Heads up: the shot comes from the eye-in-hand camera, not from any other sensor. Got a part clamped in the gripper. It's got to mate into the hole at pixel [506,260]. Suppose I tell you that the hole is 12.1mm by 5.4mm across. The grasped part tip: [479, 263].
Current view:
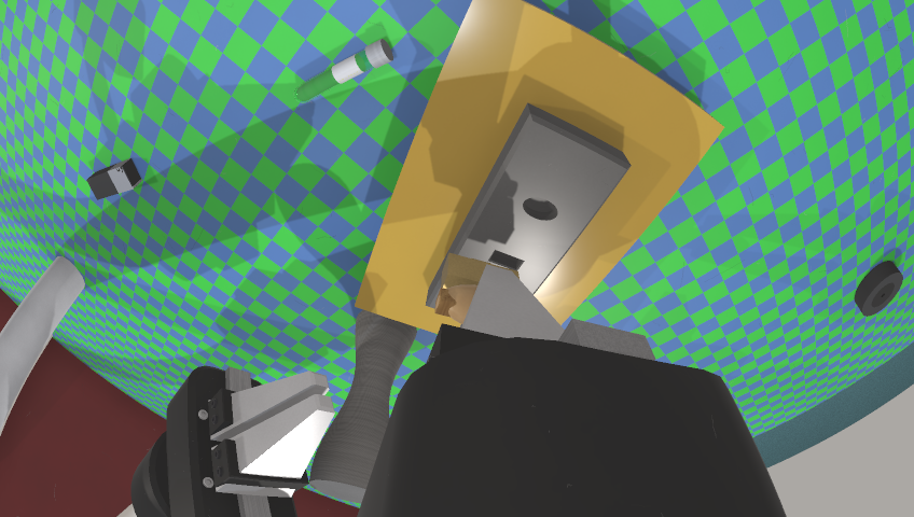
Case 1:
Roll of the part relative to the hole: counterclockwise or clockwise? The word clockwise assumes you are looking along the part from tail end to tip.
counterclockwise
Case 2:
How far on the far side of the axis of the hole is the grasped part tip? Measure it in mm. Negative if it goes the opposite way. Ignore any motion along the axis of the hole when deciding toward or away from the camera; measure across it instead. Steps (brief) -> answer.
Tip at [479, 263], hole at [506, 260]
Gap along the axis ≈ 6.9 mm
Pushed straight in, it lands at [480, 251]
Its miss has a component of 8.9 px closer to the camera
Scale that way ≈ 1.95 px/mm
Offset = 8.9 / 1.95 = 4.6 mm
Answer: -4.6
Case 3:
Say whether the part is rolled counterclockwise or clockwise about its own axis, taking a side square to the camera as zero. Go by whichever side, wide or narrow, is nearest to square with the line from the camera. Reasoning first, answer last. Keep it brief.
Across its tip, its midline runs from [470, 260] to [488, 265]
Square to the camera, that would run from [469, 264] to [489, 262]
So it's rolled about 22° clockwise
Answer: clockwise
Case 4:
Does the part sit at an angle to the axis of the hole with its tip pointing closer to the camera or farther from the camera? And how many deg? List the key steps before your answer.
If it were straight, the part would be seen about 42° from end-on
It's seen about 34° from end-on
Its tail end leans 42 - 34 = 8° closer to the camera, so its tip points farther from the camera
Answer: farther, 8°
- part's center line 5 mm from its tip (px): [480, 271]
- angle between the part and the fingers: 0°
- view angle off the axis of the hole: 41°
